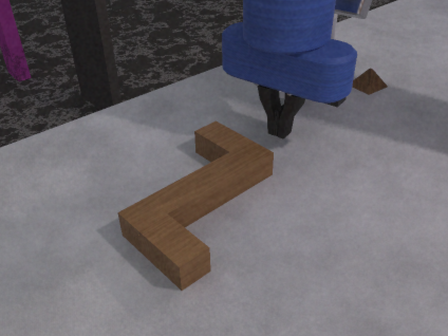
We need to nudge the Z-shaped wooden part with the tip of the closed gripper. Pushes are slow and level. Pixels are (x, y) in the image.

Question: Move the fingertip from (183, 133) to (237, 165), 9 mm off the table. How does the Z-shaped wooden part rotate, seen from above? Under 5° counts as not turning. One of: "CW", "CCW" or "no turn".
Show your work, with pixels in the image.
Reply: In the image, it goes mostly right.
The center of mass is at (201, 192).
The push's line passes above the center of mass.
Pushing right, above the center of mass, turns it clockwise.
Answer: CW
